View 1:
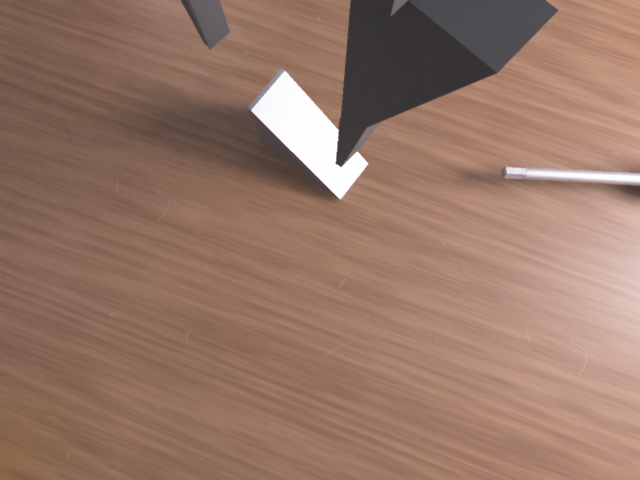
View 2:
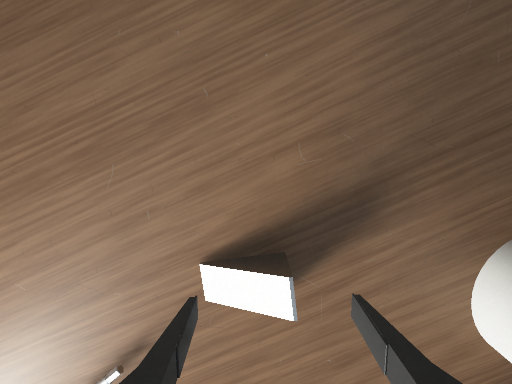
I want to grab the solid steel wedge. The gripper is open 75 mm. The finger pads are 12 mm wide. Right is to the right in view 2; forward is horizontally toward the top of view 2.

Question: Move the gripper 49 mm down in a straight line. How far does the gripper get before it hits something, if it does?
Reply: About 36 mm
